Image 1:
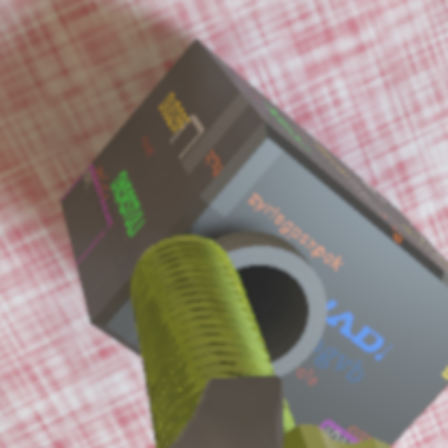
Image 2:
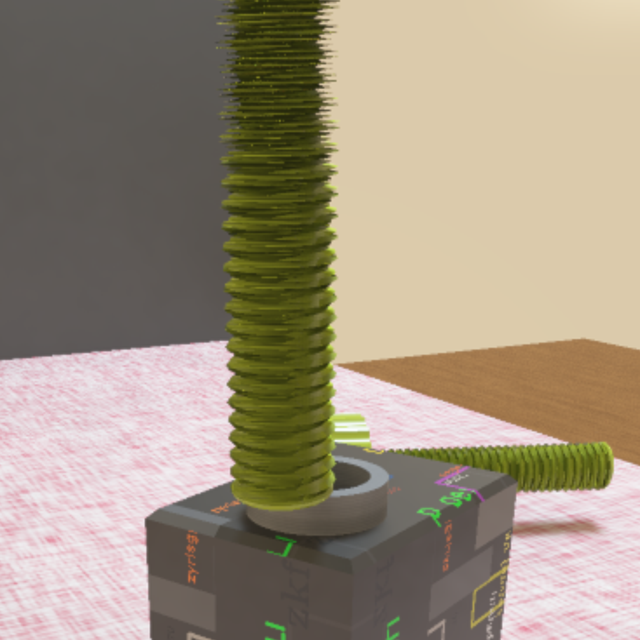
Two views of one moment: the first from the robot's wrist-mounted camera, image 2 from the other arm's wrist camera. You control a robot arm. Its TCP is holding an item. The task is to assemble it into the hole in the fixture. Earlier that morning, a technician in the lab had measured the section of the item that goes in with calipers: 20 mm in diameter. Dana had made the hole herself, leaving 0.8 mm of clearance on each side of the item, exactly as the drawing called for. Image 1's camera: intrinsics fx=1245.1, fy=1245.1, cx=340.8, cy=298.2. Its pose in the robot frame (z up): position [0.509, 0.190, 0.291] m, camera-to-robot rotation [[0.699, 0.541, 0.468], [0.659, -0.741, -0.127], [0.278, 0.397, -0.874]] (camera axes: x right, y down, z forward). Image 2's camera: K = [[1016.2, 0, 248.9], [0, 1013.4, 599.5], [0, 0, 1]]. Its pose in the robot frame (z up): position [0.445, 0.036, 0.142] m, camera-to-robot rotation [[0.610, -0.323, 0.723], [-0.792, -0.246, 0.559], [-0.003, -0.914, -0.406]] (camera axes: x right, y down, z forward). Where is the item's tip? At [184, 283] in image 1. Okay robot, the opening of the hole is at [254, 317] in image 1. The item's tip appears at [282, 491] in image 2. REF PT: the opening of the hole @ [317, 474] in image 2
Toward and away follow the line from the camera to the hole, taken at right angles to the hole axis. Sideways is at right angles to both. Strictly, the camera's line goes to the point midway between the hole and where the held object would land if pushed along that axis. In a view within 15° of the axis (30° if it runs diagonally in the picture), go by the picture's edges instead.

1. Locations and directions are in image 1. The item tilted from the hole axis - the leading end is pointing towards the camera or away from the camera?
Away
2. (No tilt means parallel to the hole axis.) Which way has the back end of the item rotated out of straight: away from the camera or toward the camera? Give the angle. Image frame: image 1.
Toward the camera, 3°
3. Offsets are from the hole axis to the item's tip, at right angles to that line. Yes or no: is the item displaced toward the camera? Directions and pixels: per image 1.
Yes
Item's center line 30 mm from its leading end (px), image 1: [202, 351]
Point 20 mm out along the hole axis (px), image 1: [279, 363]
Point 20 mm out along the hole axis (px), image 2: [319, 375]
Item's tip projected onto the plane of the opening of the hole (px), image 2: [282, 496]
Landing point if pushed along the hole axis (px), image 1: [183, 282]
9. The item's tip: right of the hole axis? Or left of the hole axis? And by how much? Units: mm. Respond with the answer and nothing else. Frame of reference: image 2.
Left, 6.8 mm
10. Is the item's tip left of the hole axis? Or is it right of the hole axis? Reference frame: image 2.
Left
